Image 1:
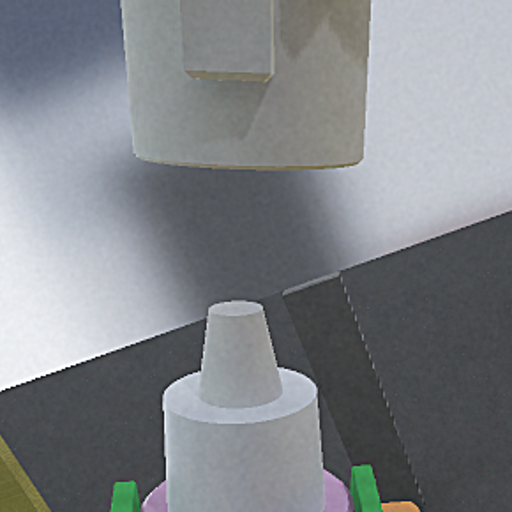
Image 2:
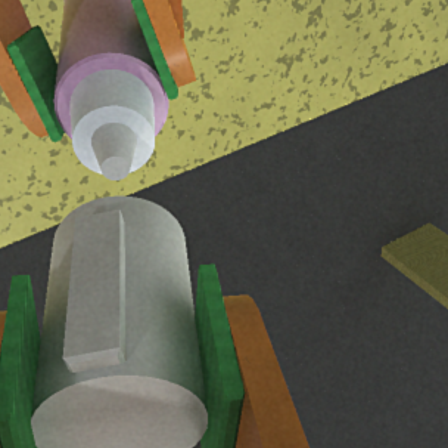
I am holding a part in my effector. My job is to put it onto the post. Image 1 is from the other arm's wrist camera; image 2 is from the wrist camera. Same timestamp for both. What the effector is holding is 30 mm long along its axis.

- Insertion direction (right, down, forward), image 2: [-0.14, -0.63, 0.77]
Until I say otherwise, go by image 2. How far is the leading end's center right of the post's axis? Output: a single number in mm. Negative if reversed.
+0.1
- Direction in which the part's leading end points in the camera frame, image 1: [-0.04, 0.90, 0.43]
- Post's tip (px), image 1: (235, 308)
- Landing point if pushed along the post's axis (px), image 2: (117, 198)
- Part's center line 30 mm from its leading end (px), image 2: (120, 428)
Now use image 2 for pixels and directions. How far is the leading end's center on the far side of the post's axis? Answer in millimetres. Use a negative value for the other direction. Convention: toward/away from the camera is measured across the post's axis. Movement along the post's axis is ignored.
+6.1
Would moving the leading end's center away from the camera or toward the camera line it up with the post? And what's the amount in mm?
Toward, 6.1 mm
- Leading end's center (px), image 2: (120, 246)
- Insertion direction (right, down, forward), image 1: [0.00, 0.91, 0.42]
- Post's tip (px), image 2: (115, 168)
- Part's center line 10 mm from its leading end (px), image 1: (248, 27)
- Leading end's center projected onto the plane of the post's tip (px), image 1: (256, 291)
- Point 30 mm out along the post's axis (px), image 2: (123, 311)
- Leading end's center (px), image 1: (250, 158)
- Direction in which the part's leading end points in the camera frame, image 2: [-0.11, -0.63, 0.77]
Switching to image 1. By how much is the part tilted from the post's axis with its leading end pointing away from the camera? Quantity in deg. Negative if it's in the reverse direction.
+1
